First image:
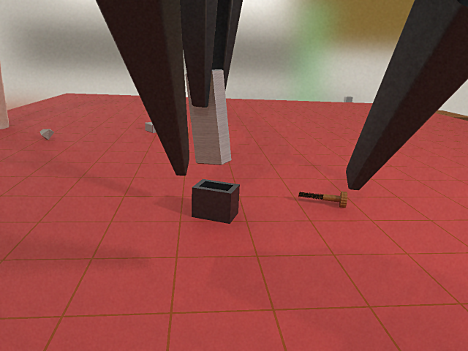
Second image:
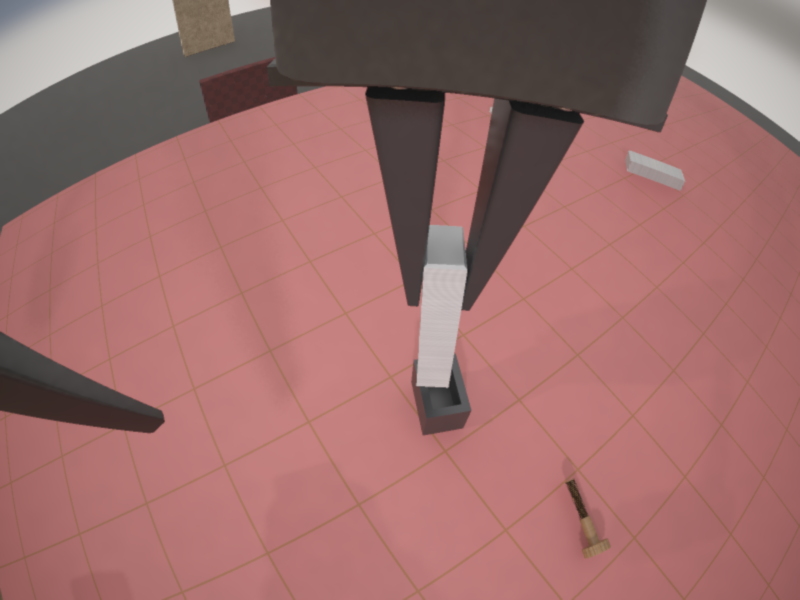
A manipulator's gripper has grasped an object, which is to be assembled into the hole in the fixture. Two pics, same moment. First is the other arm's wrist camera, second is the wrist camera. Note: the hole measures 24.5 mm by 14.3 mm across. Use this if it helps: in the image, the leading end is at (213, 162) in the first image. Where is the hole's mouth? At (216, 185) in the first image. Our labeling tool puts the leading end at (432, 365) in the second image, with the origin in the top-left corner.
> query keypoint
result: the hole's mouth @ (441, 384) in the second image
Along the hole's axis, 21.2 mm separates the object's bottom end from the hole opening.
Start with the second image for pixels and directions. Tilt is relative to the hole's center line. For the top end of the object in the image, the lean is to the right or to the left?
left

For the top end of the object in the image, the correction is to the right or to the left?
right

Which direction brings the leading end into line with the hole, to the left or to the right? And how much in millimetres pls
right, 6 mm

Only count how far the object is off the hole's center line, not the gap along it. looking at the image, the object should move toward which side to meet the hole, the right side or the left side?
the right side

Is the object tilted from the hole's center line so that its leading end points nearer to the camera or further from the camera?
nearer

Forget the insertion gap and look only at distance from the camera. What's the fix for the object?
Move it away from the camera.

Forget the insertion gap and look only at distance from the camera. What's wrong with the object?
Too close to the camera.

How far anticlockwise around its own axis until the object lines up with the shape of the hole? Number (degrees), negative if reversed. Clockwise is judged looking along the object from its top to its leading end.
+14

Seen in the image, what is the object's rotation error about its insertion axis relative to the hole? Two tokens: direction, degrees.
clockwise 14
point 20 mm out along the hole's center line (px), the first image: (216, 161)
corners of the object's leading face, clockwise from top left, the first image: (197, 163), (206, 160), (229, 161), (221, 165)
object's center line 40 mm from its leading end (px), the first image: (208, 109)
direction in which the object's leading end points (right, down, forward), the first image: [0.09, 0.96, 0.27]
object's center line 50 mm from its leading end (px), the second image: (441, 282)
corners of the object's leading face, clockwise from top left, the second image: (420, 346), (445, 347), (445, 386), (418, 385)
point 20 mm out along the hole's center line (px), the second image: (446, 365)
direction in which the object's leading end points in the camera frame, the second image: [-0.01, 0.71, 0.70]
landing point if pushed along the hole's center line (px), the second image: (428, 386)
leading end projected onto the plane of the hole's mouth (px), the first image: (213, 188)

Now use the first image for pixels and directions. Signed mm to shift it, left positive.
-2 mm

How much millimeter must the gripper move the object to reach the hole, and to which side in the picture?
2 mm to the right
